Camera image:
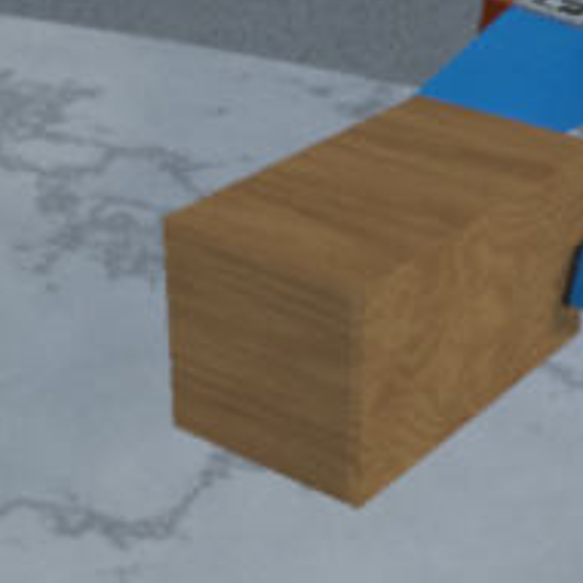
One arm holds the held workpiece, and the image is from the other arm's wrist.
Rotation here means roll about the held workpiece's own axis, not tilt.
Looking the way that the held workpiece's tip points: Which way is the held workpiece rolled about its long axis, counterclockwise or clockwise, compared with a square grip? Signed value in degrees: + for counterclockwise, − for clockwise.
-7

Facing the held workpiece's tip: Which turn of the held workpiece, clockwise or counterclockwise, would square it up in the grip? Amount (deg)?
Clockwise, 7°

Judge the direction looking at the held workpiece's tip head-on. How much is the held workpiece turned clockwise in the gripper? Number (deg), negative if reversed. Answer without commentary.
-7

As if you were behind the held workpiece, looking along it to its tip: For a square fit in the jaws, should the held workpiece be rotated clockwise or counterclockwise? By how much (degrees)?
Counterclockwise, 7°

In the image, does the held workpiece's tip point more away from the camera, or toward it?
Toward
